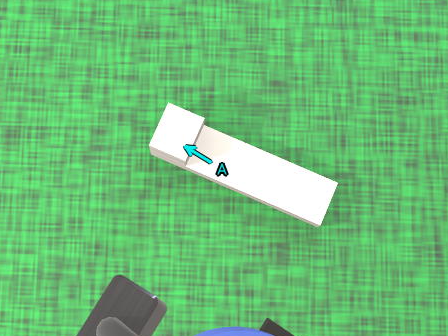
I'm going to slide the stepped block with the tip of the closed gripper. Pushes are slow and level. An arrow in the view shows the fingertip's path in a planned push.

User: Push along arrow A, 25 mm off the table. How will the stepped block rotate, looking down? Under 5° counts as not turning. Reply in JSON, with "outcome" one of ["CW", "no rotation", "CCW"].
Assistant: {"outcome": "no rotation"}
